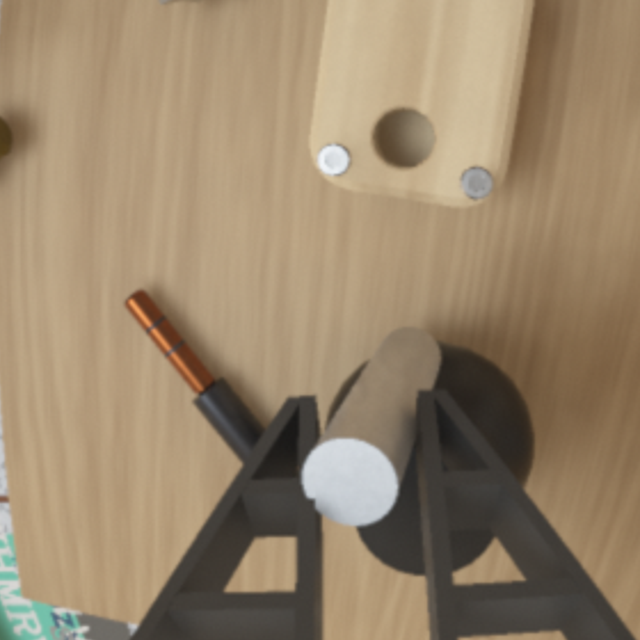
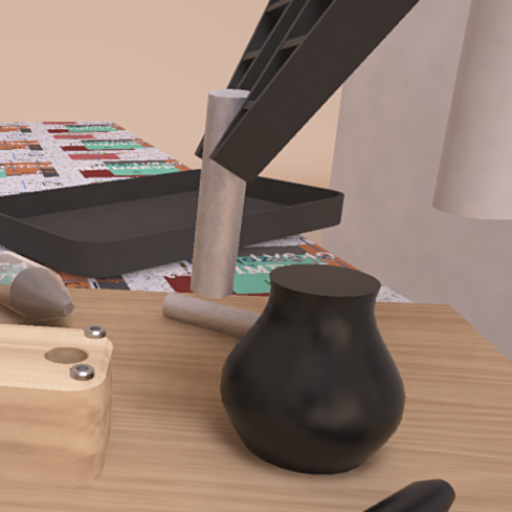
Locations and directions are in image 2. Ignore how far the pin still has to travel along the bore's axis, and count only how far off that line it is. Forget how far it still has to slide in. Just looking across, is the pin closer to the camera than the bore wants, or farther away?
farther away
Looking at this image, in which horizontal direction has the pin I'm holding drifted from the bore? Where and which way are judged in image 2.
To the right.
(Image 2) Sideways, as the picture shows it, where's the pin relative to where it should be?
Too far right
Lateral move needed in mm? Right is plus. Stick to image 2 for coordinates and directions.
-37.2 mm
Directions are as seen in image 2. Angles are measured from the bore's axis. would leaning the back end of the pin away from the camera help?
yes
